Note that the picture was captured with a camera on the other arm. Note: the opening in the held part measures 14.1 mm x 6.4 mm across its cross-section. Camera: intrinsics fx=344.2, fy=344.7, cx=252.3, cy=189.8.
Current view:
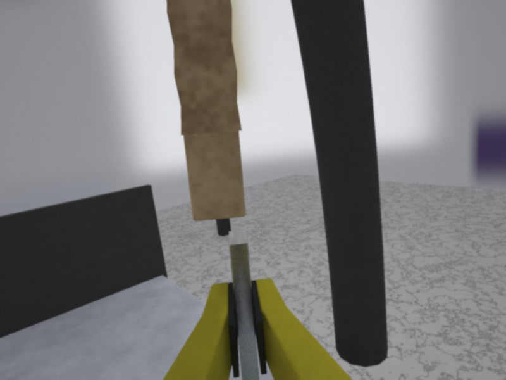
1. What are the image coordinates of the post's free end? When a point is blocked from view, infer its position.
(237, 236)
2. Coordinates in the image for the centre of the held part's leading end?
(220, 209)
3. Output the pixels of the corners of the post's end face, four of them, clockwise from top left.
(228, 231), (245, 229), (248, 243), (229, 245)
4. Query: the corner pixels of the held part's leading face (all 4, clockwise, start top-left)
(200, 202), (243, 198), (246, 216), (192, 221)
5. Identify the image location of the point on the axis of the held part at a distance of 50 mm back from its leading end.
(203, 31)
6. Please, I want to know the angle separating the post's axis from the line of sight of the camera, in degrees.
71 degrees
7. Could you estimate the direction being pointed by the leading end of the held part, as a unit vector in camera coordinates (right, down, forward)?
[0.08, 0.98, 0.20]
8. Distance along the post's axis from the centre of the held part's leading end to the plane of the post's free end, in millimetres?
11.1 mm
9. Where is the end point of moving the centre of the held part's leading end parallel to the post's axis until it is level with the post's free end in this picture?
(224, 243)
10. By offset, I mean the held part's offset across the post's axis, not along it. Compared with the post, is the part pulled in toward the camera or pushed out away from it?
Pulled in
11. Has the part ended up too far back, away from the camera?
No
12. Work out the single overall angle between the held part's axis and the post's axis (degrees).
0 degrees
